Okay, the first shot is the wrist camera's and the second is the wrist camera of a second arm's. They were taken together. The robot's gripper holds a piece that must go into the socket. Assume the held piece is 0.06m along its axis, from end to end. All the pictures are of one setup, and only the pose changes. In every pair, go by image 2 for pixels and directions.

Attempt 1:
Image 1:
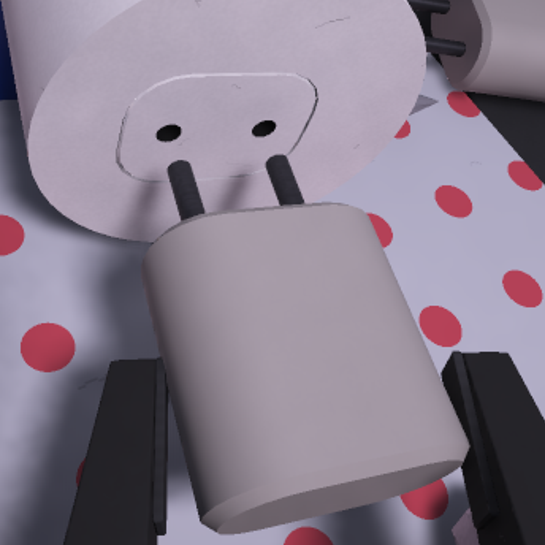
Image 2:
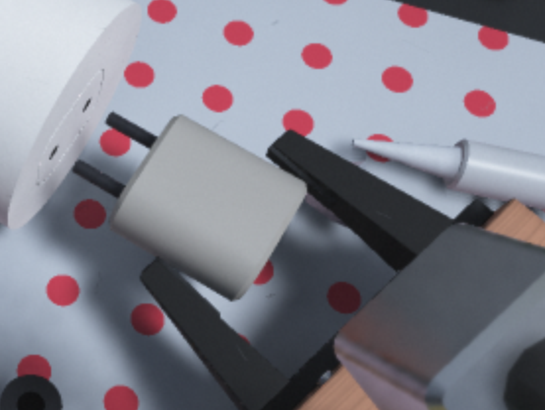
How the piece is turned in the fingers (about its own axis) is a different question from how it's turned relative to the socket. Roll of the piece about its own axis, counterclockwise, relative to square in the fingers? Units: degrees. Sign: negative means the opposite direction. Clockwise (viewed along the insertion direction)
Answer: -15

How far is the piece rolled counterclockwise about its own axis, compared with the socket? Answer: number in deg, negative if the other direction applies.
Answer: 0

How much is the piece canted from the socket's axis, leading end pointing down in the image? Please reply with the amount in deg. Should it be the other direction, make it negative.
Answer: 0

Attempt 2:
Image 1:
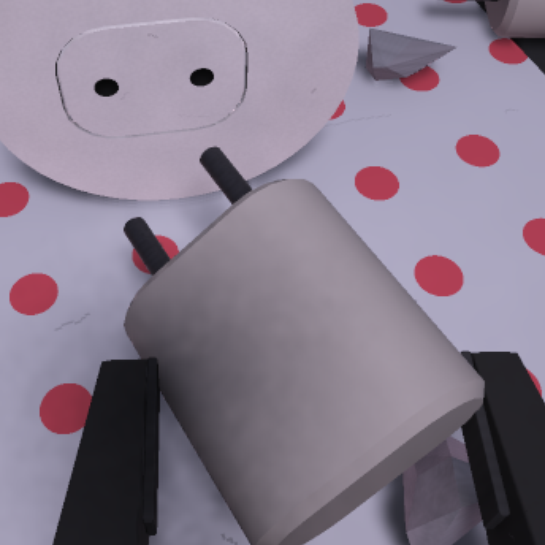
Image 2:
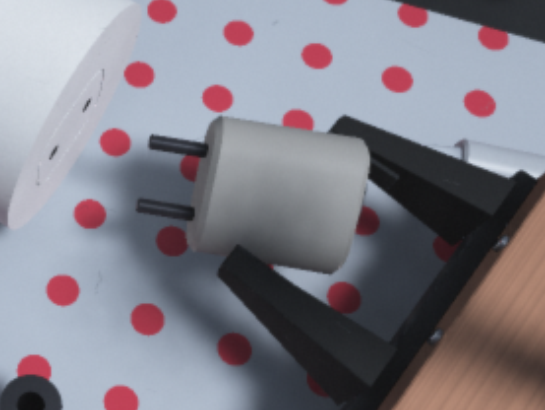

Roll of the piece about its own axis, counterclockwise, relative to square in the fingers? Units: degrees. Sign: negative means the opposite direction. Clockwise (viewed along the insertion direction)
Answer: 30

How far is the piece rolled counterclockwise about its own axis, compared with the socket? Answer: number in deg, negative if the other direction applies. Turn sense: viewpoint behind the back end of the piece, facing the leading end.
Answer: 31

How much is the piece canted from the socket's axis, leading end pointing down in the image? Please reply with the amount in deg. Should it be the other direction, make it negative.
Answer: 20

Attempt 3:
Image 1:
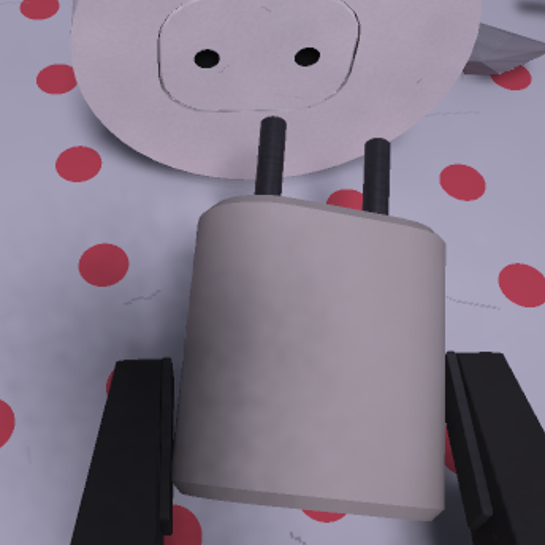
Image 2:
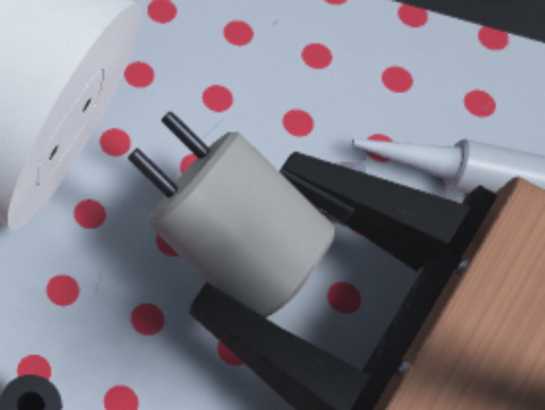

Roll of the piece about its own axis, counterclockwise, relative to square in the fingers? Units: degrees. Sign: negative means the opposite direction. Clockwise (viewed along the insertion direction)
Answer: -15

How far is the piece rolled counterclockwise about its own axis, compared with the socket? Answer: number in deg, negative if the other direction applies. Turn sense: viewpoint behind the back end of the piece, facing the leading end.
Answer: -13

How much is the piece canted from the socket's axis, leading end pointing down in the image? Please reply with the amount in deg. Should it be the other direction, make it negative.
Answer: -15

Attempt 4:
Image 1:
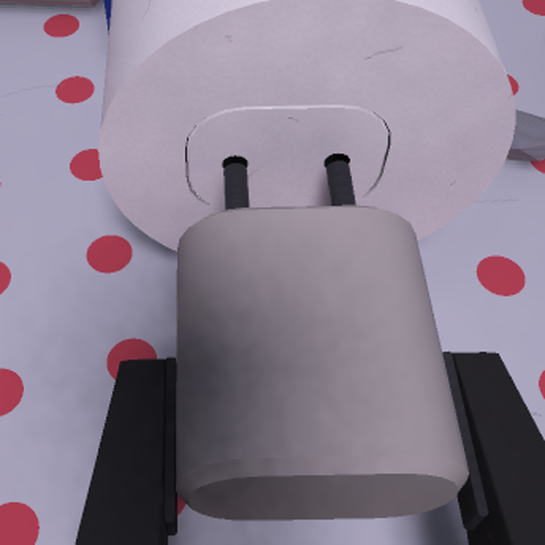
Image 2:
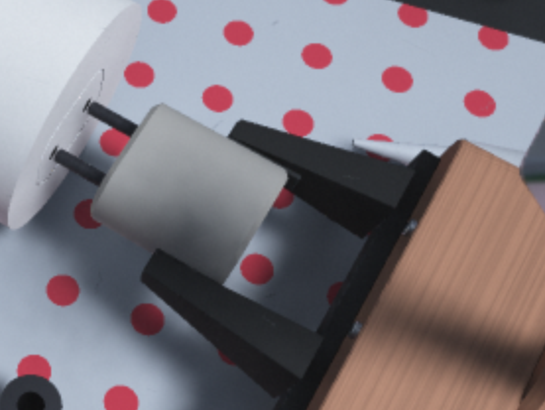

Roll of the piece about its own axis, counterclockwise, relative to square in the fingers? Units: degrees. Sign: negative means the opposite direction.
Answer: 0

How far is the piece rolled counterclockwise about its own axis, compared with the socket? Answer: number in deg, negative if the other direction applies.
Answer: 0

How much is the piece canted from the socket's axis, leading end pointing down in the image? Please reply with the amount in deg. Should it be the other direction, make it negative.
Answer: 0

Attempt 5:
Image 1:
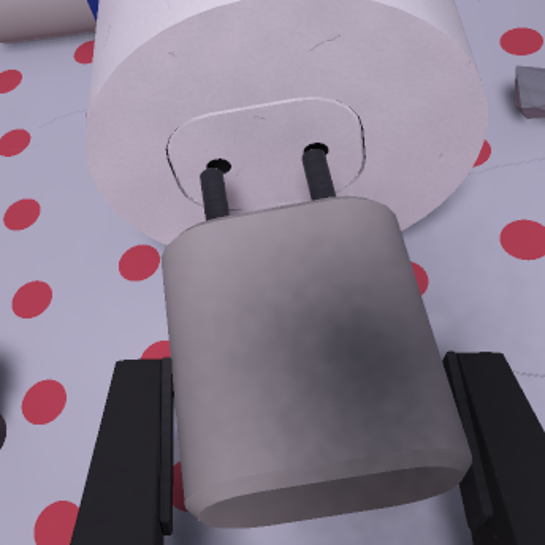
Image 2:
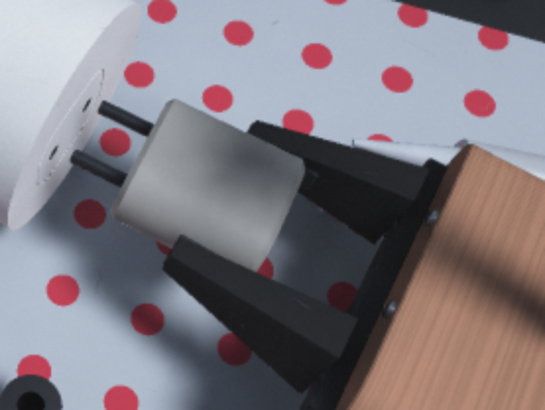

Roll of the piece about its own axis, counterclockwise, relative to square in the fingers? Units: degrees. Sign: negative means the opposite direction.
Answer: 8

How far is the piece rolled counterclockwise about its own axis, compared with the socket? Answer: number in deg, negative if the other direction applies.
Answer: -4

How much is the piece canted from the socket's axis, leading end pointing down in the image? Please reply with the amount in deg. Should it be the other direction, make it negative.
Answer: 3

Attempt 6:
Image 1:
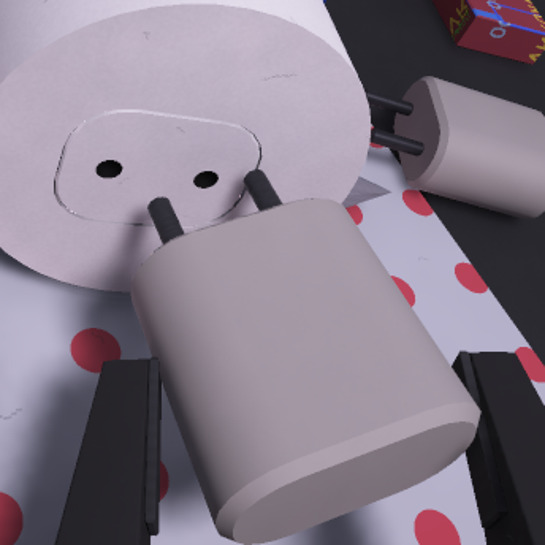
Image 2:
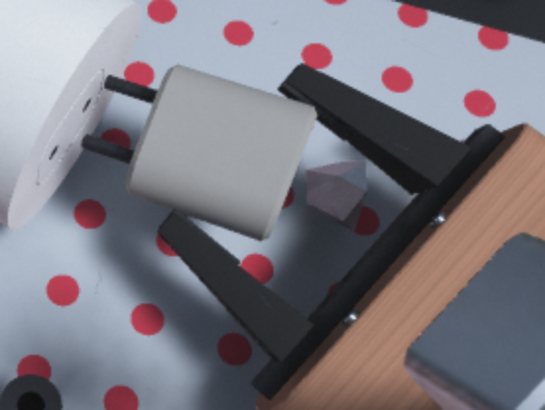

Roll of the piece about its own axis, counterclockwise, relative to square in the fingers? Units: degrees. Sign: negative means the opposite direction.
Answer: 1

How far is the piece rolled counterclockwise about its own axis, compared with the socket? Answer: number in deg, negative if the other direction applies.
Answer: 21

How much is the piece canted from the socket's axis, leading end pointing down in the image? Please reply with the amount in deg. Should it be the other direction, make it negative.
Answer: 10
